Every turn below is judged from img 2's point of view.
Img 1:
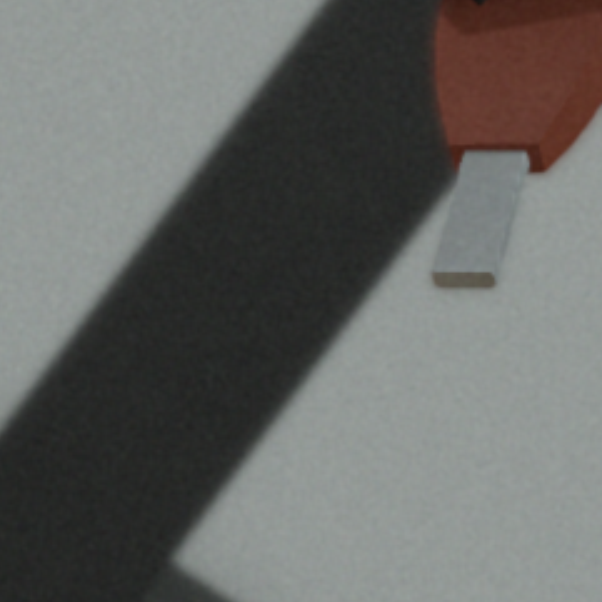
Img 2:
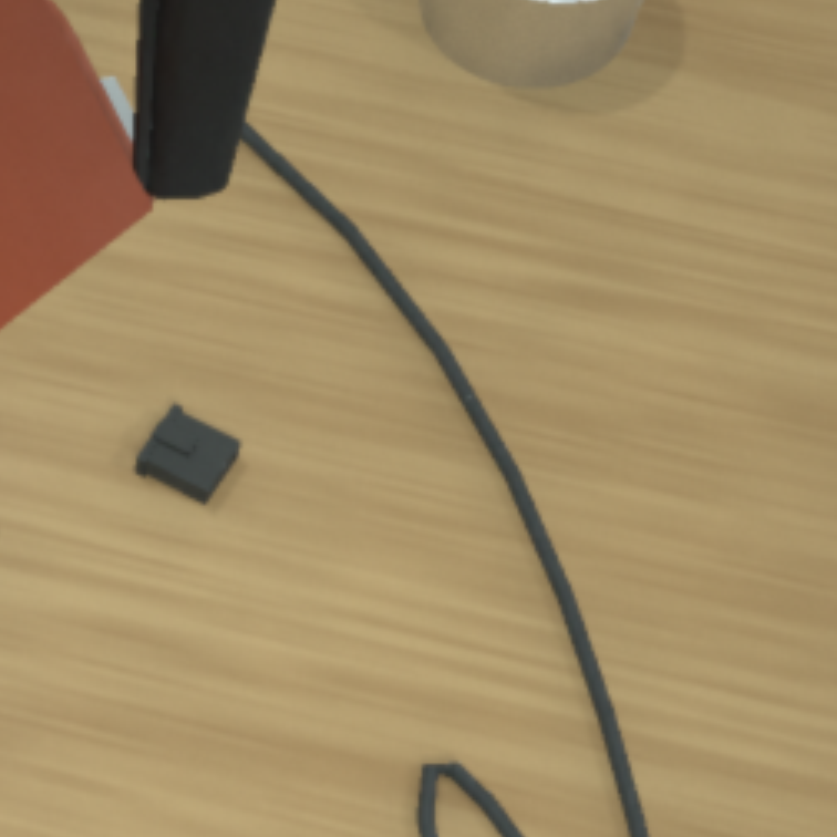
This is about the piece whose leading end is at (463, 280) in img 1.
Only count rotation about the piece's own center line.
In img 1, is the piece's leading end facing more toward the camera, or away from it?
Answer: toward

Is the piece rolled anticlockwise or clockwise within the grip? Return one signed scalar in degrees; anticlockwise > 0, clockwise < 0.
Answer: 31

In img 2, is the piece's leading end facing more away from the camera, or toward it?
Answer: away

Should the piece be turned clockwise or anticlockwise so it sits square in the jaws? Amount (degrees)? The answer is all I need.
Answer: 31° clockwise
